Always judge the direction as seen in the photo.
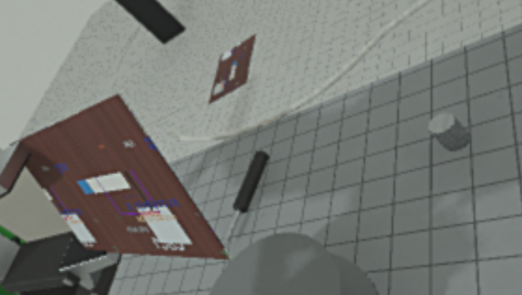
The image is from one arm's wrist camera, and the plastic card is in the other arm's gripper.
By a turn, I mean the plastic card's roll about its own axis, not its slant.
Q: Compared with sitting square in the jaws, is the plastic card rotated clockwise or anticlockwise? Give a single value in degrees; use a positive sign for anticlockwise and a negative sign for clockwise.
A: -19.3
